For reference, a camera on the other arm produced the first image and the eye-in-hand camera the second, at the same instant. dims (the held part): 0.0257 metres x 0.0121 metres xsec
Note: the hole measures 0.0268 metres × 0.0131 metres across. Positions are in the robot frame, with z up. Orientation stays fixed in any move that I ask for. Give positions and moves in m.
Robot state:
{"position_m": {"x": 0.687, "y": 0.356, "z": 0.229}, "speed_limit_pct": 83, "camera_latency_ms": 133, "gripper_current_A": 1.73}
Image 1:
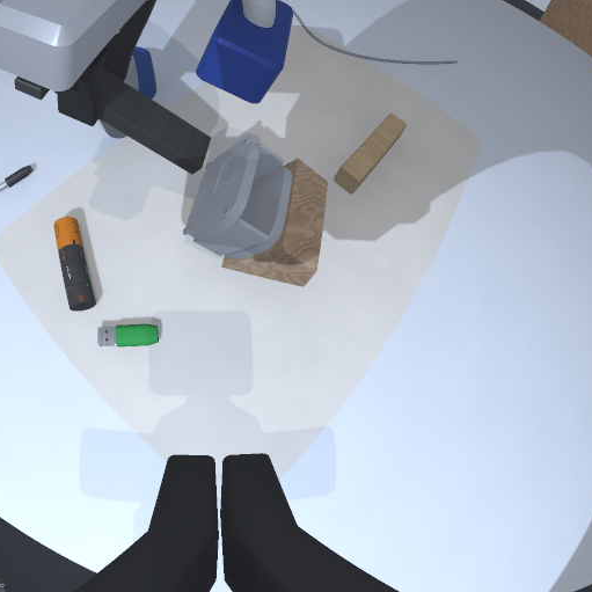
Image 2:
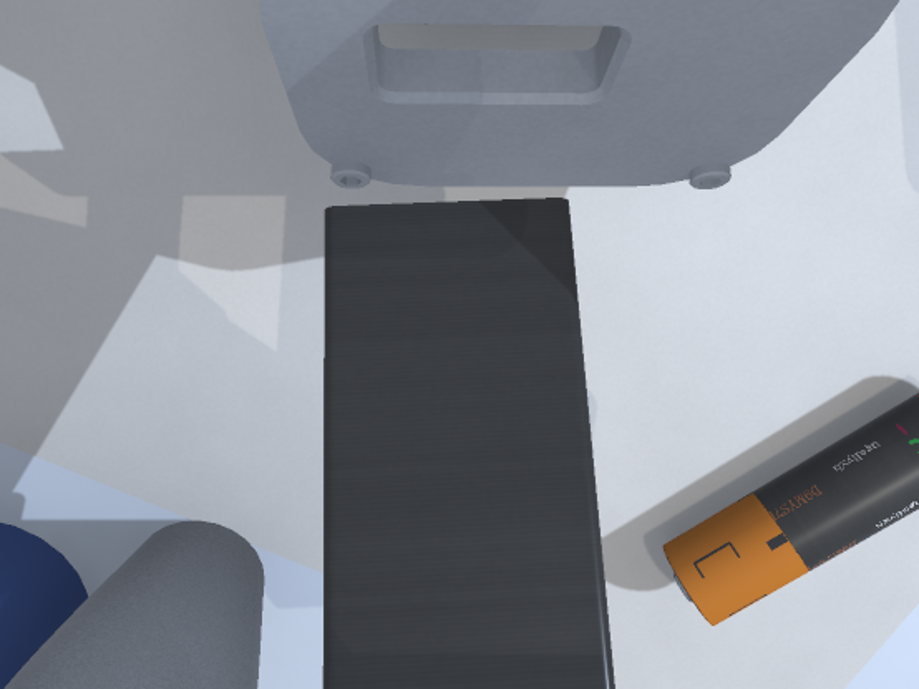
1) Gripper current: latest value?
1.73 A

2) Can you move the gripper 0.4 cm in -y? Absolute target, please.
{"x": 0.687, "y": 0.352, "z": 0.229}
